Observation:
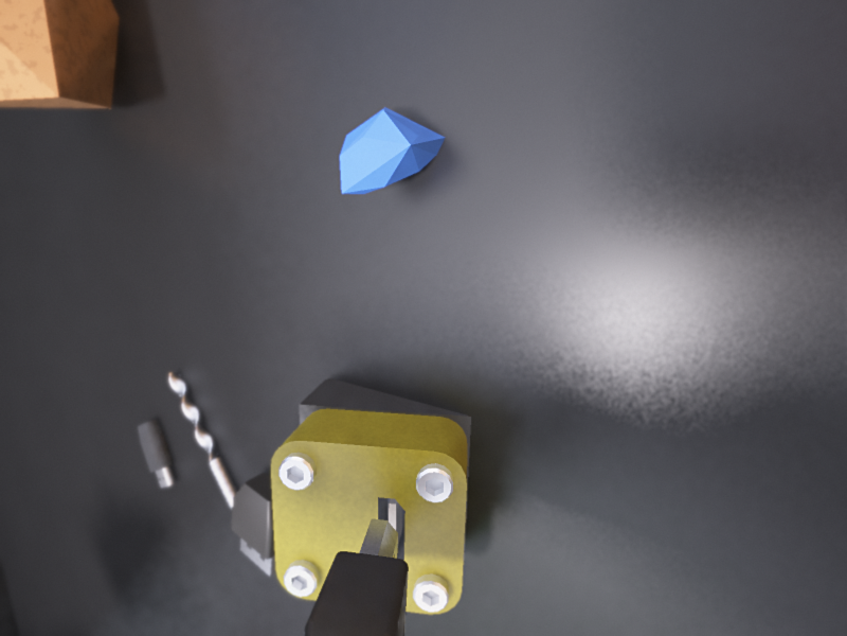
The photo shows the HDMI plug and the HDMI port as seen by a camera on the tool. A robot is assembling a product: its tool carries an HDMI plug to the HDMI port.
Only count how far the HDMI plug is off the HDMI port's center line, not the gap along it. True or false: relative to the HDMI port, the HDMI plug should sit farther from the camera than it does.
True

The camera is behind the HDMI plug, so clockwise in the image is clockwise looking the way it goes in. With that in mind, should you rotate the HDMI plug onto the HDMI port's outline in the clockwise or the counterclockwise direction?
Rotate it in the counterclockwise direction.

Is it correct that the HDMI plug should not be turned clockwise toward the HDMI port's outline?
Yes
